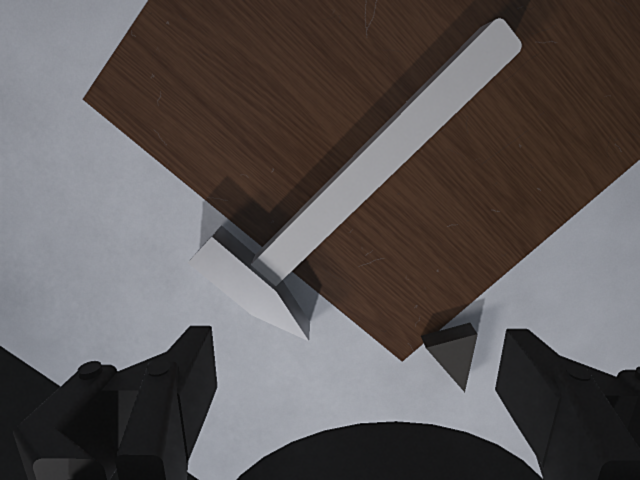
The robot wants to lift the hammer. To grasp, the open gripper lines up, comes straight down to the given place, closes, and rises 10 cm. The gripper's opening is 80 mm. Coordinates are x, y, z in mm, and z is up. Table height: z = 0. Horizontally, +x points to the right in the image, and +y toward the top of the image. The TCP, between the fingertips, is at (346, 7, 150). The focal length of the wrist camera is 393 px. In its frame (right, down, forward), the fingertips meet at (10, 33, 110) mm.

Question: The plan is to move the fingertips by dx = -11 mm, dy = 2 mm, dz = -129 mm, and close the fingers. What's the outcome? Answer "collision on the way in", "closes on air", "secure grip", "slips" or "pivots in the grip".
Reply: closes on air

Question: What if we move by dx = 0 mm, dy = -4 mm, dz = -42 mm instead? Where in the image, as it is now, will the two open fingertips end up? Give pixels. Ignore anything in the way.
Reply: (244, 298) and (452, 300)

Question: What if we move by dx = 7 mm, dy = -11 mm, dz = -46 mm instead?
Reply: (265, 311) and (464, 312)

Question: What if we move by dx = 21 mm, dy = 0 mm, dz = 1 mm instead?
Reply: (290, 361) and (580, 364)

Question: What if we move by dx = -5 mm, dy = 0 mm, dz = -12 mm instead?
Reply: (209, 333) and (466, 335)

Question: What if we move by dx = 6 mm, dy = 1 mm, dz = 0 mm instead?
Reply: (235, 354) and (522, 357)

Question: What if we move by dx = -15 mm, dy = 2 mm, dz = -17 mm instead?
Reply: (182, 319) and (431, 322)

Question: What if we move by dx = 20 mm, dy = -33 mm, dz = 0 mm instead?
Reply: (287, 447) and (548, 450)

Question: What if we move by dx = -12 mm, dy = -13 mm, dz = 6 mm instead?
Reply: (171, 408) and (460, 411)
